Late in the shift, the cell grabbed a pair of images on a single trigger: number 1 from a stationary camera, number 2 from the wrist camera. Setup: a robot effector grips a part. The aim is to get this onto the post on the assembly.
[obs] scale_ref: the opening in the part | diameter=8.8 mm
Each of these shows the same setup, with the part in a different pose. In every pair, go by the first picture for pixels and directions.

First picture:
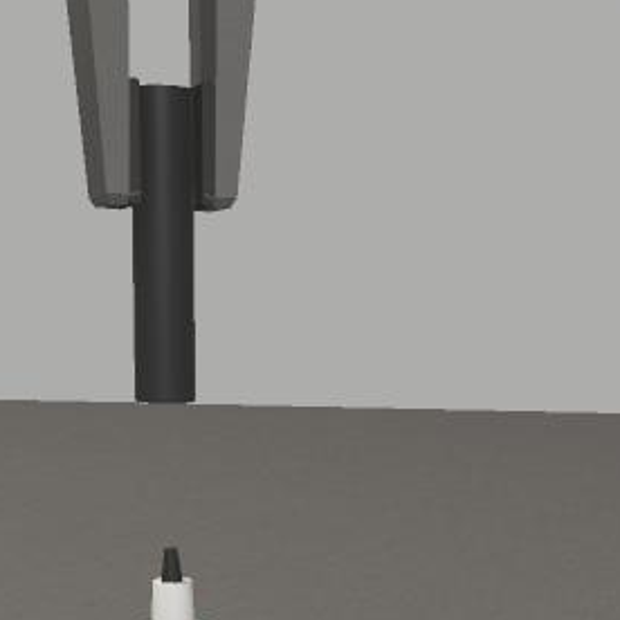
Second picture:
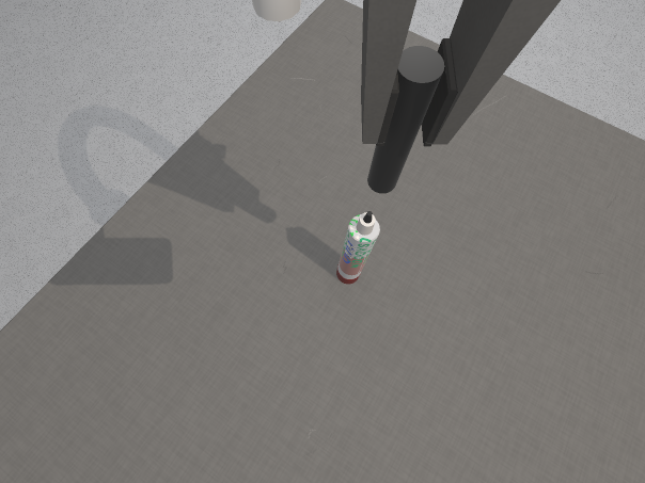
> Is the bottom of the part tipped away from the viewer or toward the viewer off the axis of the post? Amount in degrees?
Toward, 3 deg
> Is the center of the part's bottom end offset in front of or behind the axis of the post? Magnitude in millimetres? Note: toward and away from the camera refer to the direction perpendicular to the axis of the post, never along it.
Behind, 0.2 mm
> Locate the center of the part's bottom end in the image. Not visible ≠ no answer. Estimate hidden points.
(165, 401)
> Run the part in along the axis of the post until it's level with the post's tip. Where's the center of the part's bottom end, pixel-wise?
(170, 548)

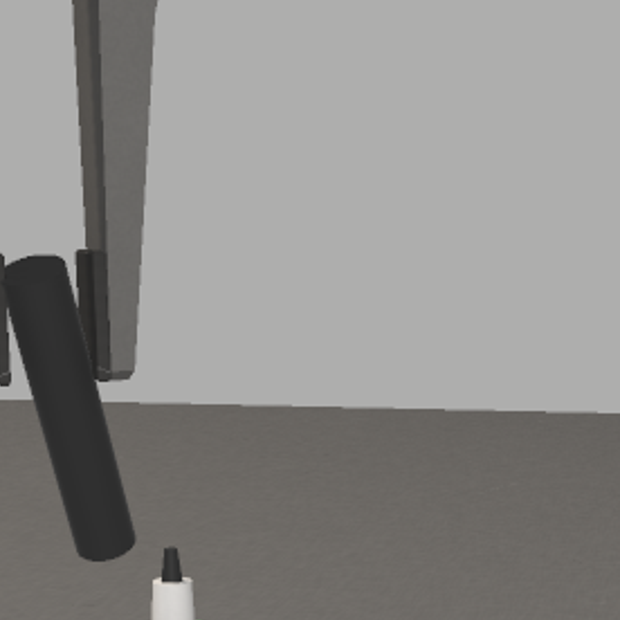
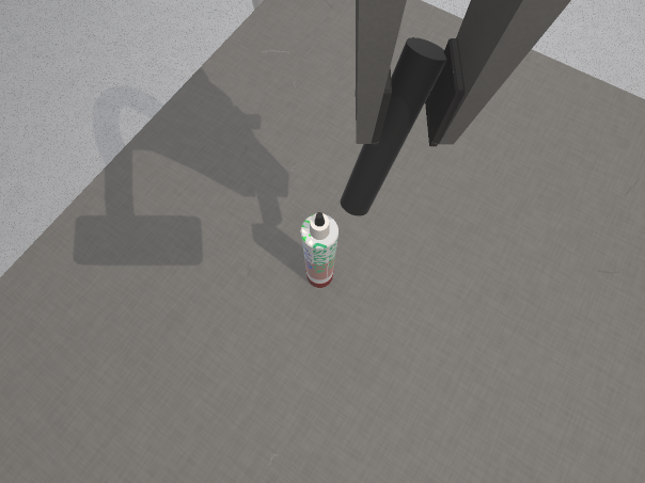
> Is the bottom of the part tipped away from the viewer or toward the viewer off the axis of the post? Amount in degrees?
Away, 23 deg
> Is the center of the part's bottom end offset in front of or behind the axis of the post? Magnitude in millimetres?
In front, 5.5 mm
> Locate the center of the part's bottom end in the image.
(106, 544)
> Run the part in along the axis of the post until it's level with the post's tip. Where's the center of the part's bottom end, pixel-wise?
(107, 557)

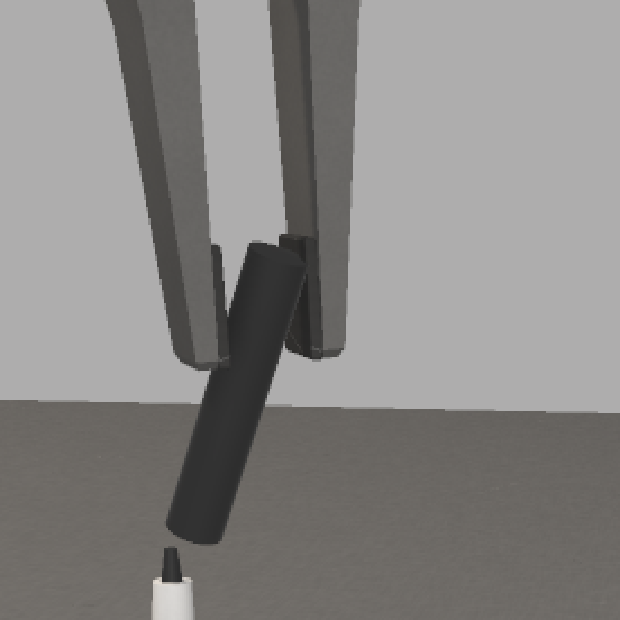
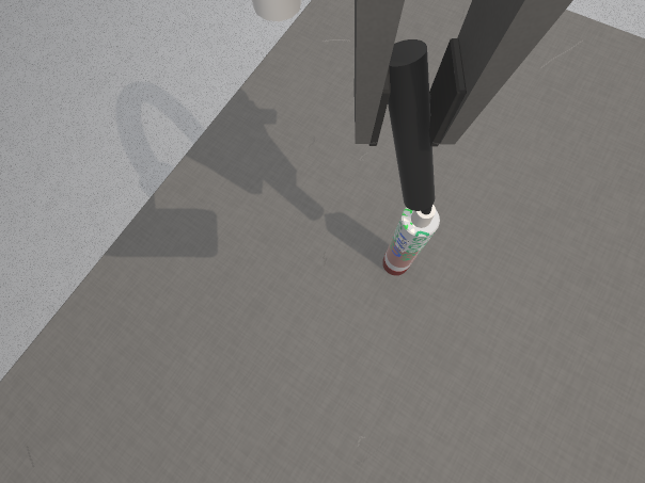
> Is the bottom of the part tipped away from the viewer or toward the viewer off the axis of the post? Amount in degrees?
Away, 14 deg
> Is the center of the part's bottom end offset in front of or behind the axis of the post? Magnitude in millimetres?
Behind, 0.8 mm
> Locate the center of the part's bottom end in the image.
(193, 531)
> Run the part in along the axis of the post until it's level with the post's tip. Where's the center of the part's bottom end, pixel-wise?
(194, 547)

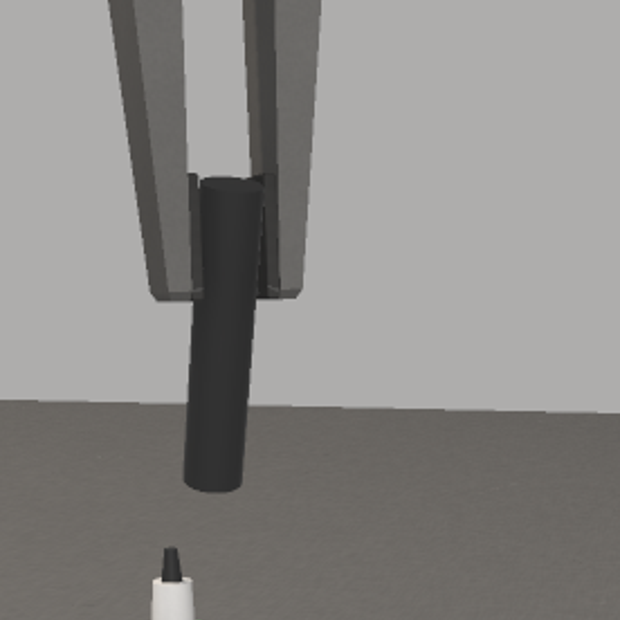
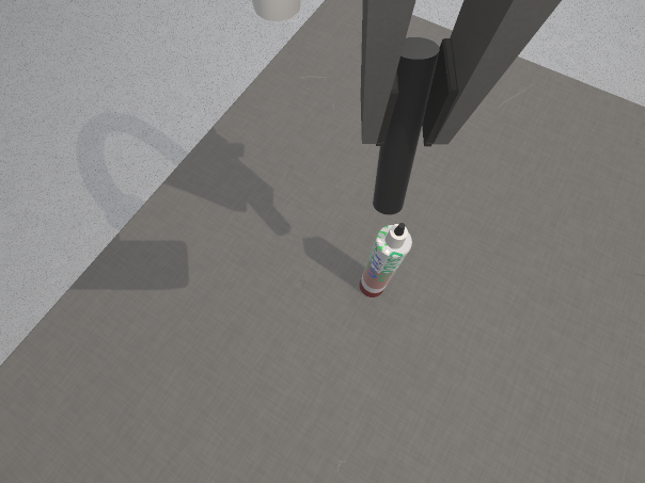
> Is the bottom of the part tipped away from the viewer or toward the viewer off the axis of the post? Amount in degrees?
Away, 14 deg
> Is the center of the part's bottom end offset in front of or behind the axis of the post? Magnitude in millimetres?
In front, 1.0 mm
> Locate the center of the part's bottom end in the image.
(212, 482)
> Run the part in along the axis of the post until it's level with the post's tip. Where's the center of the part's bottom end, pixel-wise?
(214, 548)

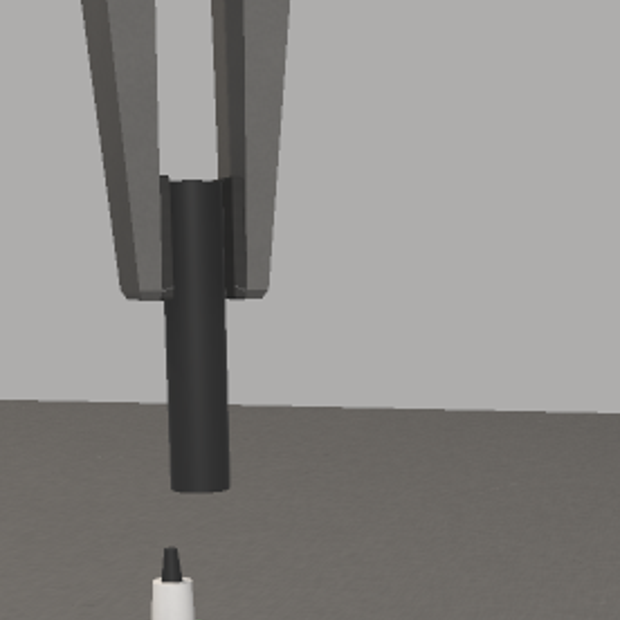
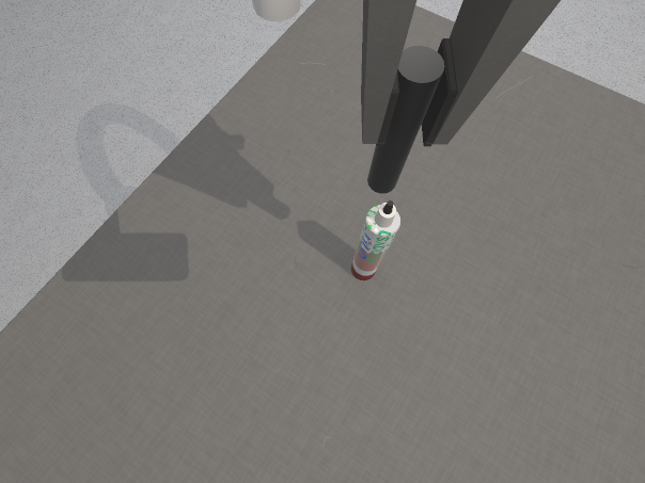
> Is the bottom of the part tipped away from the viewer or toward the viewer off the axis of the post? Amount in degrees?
Toward, 2 deg
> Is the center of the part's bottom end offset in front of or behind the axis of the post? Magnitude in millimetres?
In front, 2.1 mm
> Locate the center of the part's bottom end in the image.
(200, 489)
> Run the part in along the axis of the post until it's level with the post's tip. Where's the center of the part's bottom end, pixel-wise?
(202, 550)

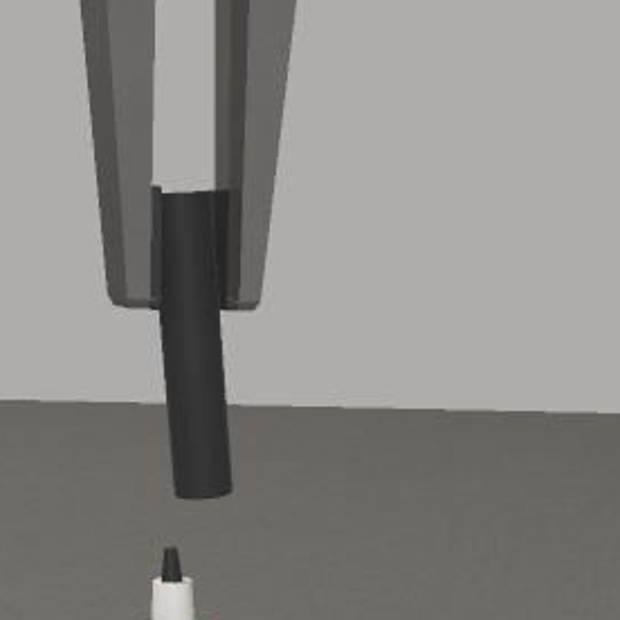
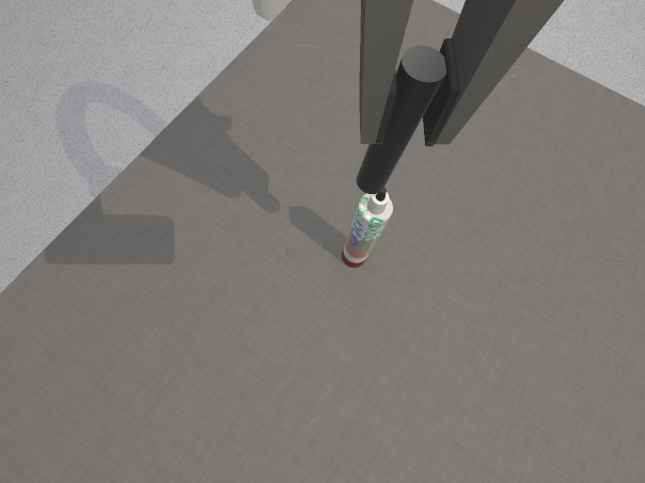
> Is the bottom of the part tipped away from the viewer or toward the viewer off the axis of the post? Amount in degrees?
Away, 1 deg
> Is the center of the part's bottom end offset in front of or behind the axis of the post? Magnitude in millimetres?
Behind, 3.5 mm
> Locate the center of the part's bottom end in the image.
(203, 493)
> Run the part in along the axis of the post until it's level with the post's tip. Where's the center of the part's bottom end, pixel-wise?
(205, 544)
